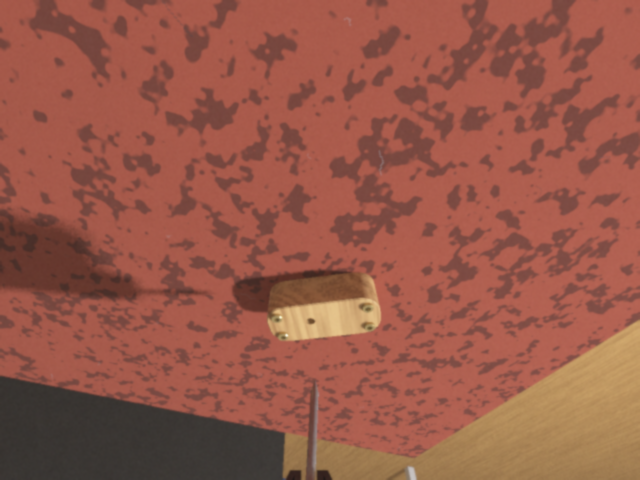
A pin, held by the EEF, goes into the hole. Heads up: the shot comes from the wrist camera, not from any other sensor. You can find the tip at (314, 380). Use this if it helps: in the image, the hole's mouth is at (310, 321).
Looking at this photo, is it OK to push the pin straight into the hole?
Not yet. Tilt the pin's back end 3.5 degrees right and 3.1 degrees towards the camera, pivoting on its tip. Shift the pin 2 mm left and 3 mm towards the camera. Then push it straight in.
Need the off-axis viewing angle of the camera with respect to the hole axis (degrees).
50.7 degrees
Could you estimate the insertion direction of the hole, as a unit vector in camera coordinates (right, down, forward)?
[0.00, -0.59, 0.81]
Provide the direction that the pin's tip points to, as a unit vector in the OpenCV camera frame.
[0.06, -0.64, 0.77]
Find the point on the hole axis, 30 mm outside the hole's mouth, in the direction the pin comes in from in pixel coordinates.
(310, 383)
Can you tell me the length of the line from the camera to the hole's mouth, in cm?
15.4 cm
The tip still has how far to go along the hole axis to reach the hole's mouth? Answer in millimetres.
27 mm
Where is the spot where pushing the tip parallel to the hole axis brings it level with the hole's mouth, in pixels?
(314, 325)
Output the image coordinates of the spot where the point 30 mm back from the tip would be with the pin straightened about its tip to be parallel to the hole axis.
(316, 467)
